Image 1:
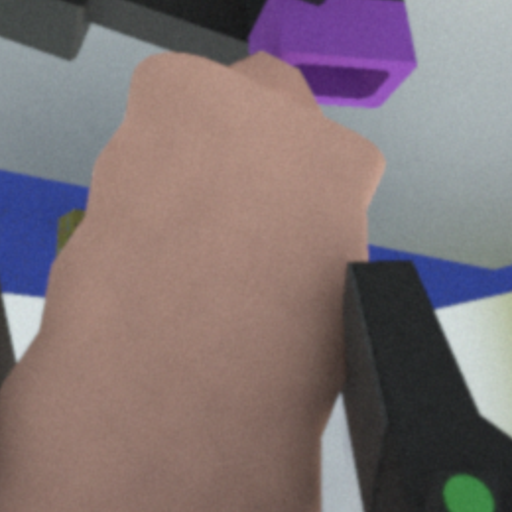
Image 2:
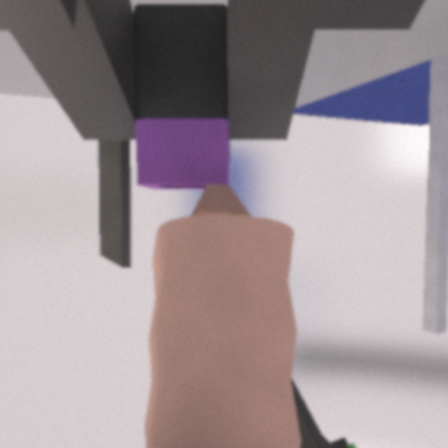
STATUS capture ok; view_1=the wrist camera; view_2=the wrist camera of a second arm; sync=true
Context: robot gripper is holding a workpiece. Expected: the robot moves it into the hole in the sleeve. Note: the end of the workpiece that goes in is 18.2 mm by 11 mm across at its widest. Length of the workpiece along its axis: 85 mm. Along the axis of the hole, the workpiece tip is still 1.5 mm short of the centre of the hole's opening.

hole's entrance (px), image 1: [332, 82]
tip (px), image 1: [274, 66]
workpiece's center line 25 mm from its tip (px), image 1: [235, 198]
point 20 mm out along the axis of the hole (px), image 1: [346, 187]
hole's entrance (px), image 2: [187, 187]
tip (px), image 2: [216, 192]
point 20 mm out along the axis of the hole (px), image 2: [188, 275]
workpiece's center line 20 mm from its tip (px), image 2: [214, 291]
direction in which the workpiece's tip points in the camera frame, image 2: [0.00, -0.97, 0.26]
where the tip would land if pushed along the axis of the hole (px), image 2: [216, 184]
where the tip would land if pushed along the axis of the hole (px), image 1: [273, 58]
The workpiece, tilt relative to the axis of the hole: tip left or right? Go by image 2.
right
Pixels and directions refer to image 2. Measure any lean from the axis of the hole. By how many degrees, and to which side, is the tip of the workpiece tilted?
1.6° to the right
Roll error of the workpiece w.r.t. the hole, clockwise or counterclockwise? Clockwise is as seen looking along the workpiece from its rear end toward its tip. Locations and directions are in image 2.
clockwise
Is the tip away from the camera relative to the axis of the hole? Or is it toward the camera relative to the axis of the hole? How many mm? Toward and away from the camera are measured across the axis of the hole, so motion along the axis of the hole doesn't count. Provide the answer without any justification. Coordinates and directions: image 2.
13.6 mm toward
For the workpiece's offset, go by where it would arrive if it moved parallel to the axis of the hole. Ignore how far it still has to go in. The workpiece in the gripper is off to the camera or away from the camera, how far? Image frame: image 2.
To the camera, 13.6 mm.
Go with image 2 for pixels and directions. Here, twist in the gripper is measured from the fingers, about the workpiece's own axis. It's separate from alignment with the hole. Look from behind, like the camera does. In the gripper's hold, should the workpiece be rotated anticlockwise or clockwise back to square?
It should be rotated anticlockwise by 23.6 degrees.
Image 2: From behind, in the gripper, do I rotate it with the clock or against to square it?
against
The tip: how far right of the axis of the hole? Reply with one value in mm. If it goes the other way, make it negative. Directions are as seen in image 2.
6.0
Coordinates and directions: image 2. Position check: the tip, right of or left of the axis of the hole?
right
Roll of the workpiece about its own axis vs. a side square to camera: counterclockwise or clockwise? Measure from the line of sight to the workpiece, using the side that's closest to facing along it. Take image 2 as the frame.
clockwise
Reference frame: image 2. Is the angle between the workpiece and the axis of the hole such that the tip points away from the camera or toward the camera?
away
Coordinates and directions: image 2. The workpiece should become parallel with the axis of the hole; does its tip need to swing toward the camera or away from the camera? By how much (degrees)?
18.9° toward
